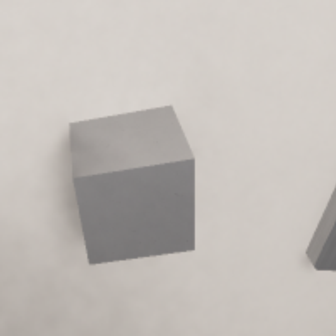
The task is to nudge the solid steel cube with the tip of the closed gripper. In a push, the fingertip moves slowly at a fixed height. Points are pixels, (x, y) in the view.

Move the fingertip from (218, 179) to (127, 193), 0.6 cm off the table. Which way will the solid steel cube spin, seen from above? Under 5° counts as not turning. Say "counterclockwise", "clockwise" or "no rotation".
clockwise

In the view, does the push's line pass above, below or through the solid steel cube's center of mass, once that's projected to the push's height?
Below it

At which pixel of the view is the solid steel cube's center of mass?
(130, 185)

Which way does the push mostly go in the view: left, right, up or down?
left
